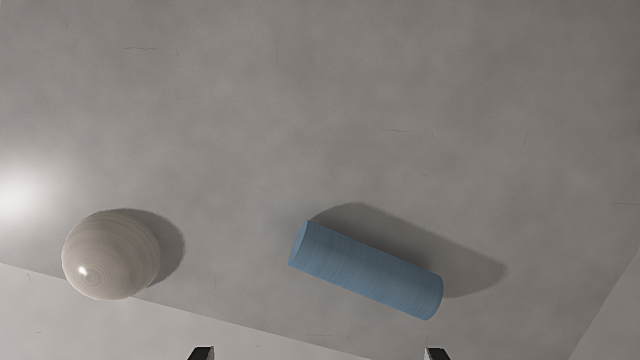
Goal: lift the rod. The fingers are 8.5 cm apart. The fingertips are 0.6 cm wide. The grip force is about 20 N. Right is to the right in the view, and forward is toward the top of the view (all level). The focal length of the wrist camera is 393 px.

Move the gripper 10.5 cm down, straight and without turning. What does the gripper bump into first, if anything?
Nothing
